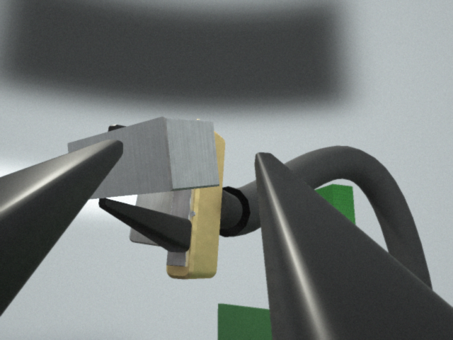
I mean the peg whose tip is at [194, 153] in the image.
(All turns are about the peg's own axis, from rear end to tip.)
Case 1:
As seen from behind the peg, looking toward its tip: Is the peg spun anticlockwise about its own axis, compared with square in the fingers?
No

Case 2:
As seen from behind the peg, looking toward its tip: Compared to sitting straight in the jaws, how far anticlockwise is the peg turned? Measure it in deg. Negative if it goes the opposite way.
-14

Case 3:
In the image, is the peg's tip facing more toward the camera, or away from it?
Toward

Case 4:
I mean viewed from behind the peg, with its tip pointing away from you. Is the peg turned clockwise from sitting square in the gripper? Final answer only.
Yes
